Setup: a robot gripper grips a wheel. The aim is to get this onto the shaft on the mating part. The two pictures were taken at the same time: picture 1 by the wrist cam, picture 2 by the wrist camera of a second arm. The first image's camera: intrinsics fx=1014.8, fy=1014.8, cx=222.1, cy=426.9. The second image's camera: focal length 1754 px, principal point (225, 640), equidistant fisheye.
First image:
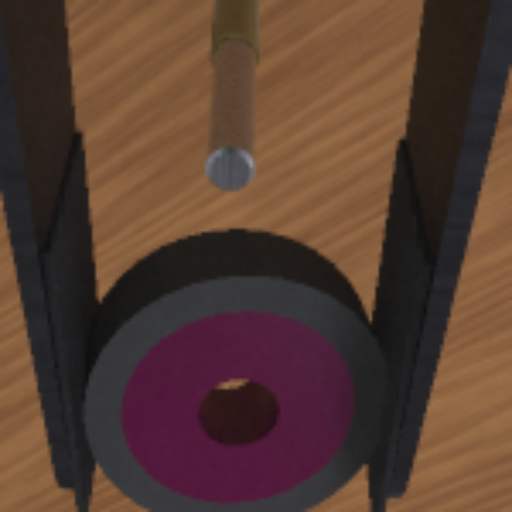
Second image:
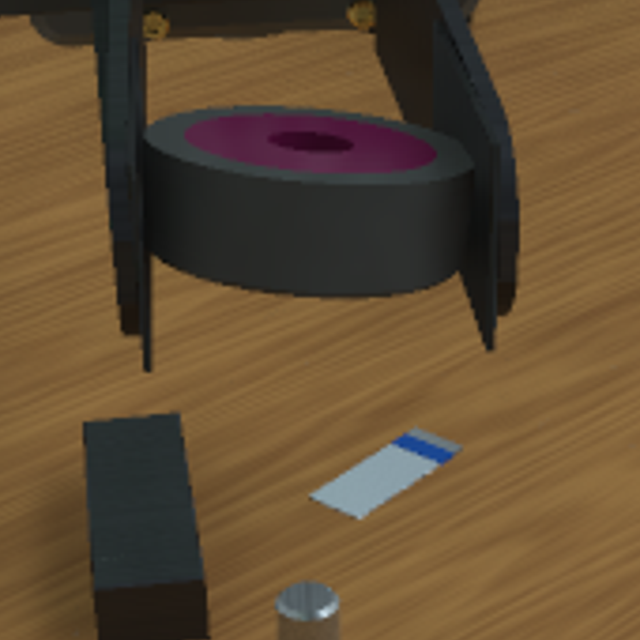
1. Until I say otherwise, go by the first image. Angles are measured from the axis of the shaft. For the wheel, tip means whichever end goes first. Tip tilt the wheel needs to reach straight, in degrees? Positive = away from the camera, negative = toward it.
-7°

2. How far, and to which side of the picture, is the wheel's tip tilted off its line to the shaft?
7° to the left

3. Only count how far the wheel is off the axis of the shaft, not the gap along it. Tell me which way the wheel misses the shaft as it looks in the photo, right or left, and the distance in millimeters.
Right, 0.7 millimeters
